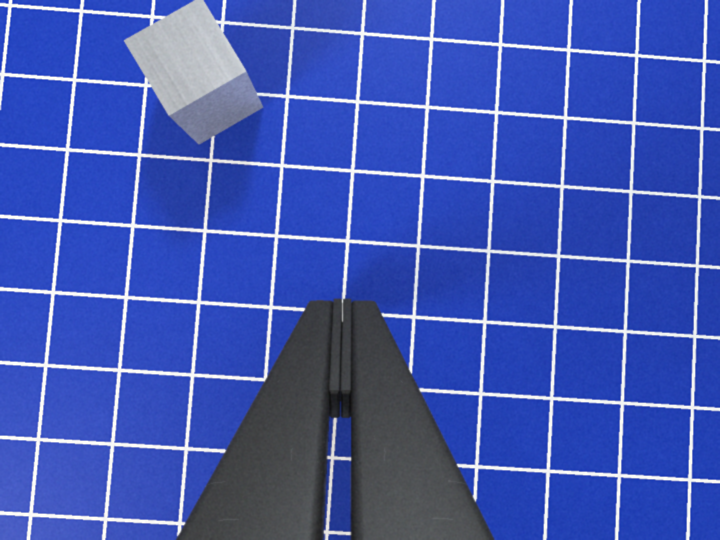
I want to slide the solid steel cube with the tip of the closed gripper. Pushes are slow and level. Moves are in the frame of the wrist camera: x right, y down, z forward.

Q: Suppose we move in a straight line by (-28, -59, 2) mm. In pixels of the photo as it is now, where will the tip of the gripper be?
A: (240, 94)

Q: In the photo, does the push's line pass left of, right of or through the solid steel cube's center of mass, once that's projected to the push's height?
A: Right of it

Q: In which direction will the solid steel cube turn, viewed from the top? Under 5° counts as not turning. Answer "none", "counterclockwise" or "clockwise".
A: counterclockwise
